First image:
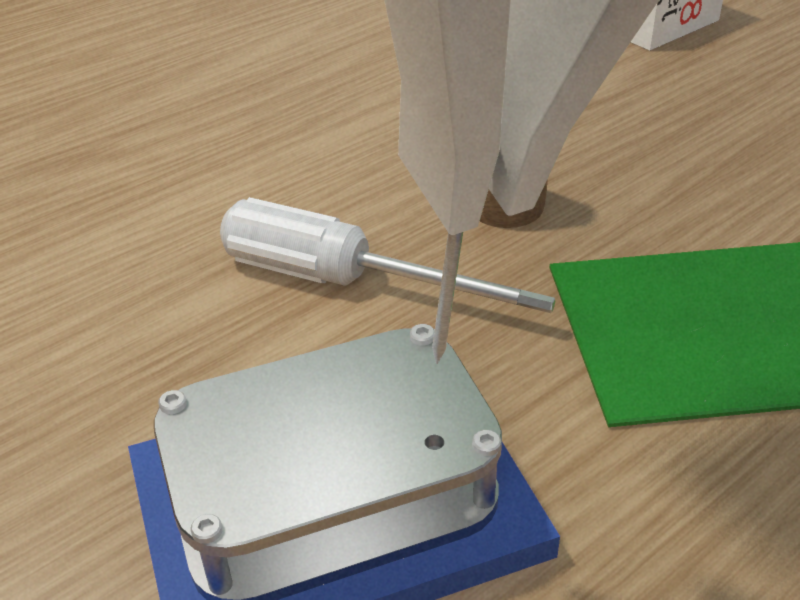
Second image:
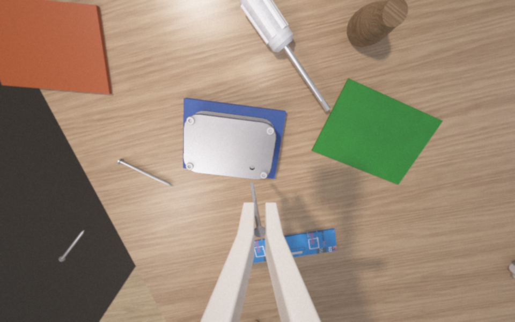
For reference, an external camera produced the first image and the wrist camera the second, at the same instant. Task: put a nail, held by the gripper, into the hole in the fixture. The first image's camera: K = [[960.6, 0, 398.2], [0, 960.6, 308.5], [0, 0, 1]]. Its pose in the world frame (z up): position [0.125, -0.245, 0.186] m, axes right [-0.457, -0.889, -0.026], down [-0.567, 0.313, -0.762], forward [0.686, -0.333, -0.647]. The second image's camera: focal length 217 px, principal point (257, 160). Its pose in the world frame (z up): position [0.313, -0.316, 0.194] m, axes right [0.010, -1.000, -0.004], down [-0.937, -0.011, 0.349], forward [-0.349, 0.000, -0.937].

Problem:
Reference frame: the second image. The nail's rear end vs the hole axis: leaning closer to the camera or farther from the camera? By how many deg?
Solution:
1° farther
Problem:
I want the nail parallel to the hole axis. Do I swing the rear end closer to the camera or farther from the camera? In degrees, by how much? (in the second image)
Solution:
1° closer
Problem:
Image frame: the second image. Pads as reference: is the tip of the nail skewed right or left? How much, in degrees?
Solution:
6° left
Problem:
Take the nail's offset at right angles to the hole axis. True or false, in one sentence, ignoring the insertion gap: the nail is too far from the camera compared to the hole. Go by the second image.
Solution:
True, it is too far from the camera.
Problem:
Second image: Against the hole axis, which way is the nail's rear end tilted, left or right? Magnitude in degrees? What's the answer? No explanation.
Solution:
6° right
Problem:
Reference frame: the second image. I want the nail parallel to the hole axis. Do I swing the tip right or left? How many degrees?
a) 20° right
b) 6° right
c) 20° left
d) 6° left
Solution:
b
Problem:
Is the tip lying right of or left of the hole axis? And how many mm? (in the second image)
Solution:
0.1 mm right
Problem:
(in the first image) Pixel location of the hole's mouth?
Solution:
(434, 442)
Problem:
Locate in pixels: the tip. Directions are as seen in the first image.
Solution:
(436, 363)
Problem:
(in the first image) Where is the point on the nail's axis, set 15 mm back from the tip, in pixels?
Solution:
(445, 304)
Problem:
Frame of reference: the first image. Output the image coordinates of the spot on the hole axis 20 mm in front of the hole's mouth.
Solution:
(434, 375)
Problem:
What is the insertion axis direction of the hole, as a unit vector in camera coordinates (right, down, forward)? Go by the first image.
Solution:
[0.03, 0.76, 0.65]
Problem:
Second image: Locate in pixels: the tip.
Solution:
(251, 181)
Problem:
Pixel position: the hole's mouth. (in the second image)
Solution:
(252, 167)
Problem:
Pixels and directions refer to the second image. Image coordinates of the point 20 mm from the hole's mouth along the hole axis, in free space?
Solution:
(251, 178)
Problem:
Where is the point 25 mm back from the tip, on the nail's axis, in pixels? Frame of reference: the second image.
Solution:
(254, 200)
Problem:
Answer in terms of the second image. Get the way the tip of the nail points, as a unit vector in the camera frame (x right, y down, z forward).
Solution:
[-0.10, -0.37, 0.92]
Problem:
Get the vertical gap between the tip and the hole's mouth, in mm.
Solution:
24.2
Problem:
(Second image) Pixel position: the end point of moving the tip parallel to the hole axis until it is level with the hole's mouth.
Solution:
(252, 168)
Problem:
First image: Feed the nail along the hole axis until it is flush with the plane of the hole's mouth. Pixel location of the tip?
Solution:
(436, 445)
